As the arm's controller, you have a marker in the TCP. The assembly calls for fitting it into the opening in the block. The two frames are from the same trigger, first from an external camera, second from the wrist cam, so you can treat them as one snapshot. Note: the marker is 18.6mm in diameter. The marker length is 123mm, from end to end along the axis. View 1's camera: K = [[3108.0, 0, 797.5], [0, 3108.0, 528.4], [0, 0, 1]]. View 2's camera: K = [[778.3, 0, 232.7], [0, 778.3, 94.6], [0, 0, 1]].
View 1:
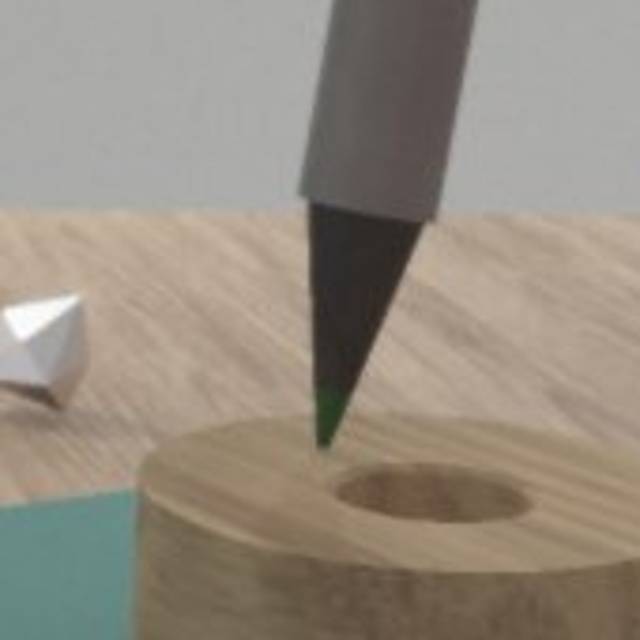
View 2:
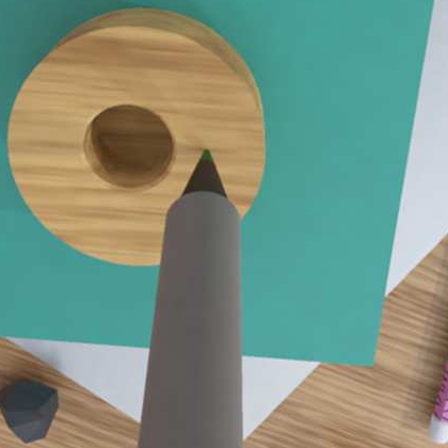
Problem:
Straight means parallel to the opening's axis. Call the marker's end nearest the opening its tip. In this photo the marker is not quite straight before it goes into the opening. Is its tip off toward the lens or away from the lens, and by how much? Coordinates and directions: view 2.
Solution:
Toward the lens, 9.7°
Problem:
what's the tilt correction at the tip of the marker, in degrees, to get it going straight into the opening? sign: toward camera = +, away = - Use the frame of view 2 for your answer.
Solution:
-9.7°
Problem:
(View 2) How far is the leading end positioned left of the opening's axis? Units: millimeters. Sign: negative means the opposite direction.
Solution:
-22.0
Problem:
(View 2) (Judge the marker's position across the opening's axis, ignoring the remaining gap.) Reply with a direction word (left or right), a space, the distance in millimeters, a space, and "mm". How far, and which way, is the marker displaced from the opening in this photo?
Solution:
right 22.0 mm
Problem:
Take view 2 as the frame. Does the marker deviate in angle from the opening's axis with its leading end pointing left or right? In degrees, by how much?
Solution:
left, 3.3°
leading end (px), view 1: [322, 447]
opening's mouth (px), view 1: [434, 491]
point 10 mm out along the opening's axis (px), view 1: [439, 416]
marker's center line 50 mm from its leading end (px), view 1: [391, 75]
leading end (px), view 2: [206, 152]
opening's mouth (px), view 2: [127, 148]
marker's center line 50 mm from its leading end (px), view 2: [200, 270]
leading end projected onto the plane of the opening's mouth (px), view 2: [206, 151]
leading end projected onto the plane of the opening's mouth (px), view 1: [322, 449]
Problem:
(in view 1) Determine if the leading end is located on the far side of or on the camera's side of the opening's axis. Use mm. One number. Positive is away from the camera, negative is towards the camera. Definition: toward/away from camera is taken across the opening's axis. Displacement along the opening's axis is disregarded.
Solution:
+17.0
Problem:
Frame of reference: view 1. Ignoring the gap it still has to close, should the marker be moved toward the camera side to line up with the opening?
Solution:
Yes
